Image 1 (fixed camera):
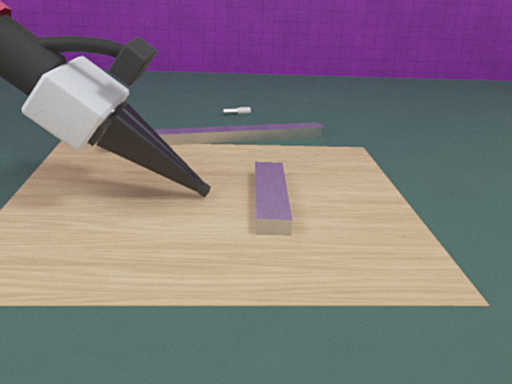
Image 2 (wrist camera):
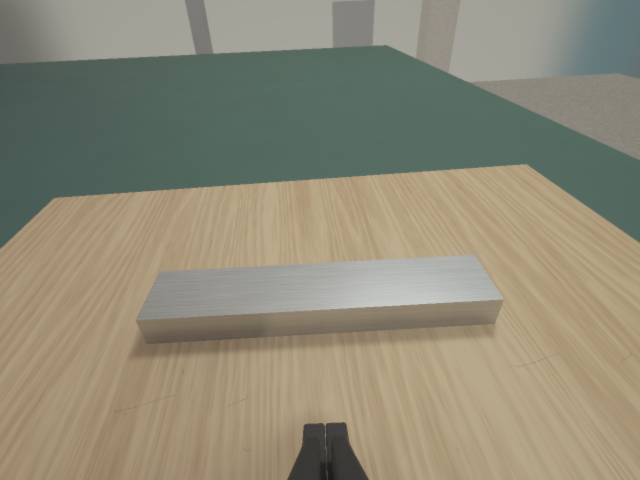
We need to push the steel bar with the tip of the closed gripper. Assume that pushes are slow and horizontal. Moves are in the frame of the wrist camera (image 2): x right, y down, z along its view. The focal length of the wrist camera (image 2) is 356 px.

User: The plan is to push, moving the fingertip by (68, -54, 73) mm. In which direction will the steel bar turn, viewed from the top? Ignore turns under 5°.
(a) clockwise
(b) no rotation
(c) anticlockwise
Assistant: c
